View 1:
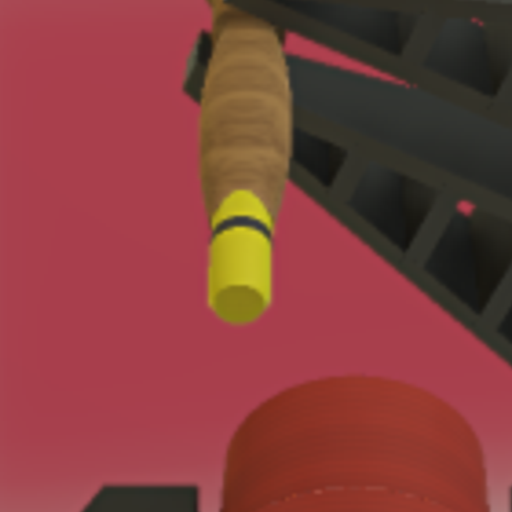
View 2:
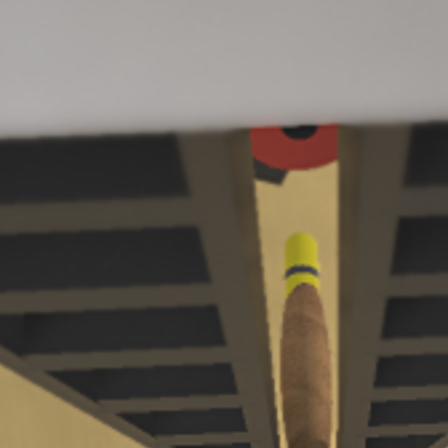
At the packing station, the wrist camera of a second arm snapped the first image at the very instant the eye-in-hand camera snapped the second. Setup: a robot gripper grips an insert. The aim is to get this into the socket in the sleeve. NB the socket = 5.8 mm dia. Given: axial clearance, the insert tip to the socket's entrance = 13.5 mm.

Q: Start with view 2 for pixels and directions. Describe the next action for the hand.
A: Swing the insert's tail end 3° toward the camera, pivoting on its tip. Shift the insert 0.8 mm right and 10.0 mm toward the camera. Then slide it straight in.
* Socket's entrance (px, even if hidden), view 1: (354, 468)
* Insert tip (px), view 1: (238, 304)
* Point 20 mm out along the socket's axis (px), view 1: (354, 278)
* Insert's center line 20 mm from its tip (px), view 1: (244, 148)
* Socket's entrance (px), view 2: (299, 125)
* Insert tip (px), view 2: (300, 241)
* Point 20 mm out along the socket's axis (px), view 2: (304, 231)
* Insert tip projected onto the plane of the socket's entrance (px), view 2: (297, 174)
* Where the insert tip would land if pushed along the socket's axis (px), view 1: (226, 436)
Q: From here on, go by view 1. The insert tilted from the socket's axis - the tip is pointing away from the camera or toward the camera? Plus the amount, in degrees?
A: 1° away
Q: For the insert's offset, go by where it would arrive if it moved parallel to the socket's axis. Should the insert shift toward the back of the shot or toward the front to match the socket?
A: Toward the back
